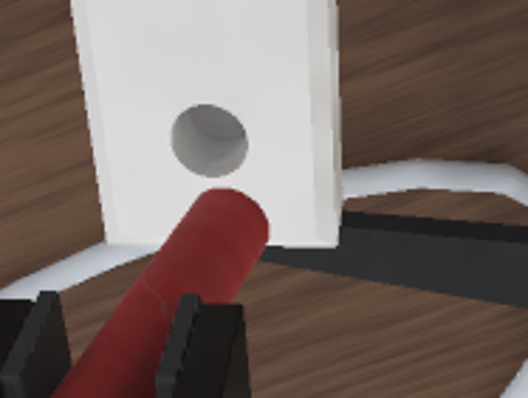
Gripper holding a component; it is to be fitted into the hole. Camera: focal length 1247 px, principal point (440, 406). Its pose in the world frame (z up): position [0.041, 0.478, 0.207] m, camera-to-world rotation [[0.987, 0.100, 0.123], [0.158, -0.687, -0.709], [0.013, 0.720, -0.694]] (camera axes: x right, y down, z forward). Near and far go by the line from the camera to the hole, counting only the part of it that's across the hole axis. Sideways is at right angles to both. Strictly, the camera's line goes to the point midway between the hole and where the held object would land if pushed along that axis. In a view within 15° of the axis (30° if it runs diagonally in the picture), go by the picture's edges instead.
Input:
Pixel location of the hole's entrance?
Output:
(209, 141)
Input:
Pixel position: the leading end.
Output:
(234, 217)
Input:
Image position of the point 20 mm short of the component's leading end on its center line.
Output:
(165, 319)
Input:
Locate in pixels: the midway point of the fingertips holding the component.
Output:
(129, 347)
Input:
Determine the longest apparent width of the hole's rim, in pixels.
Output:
80
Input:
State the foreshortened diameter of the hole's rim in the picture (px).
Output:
70
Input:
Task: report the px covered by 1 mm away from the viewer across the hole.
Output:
7.2
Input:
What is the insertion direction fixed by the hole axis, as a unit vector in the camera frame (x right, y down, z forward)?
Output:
[0.00, -0.57, 0.82]
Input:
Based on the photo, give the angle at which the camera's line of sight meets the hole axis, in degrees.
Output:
25
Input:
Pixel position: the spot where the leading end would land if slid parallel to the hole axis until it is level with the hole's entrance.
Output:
(253, 155)
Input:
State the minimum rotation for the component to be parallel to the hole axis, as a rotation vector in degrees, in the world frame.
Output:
[-9, 13, -3]
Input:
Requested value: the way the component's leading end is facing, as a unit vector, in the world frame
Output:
[0.26, -0.04, -0.96]
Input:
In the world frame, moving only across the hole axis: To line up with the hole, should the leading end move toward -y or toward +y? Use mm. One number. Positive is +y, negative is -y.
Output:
0.9
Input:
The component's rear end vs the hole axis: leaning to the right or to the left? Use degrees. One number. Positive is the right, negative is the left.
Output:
-10
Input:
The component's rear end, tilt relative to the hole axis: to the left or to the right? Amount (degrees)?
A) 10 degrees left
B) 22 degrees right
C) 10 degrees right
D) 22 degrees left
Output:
A
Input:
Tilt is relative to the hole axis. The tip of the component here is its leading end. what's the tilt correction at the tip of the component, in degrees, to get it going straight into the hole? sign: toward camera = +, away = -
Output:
-12°
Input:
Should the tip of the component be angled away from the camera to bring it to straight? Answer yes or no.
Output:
yes
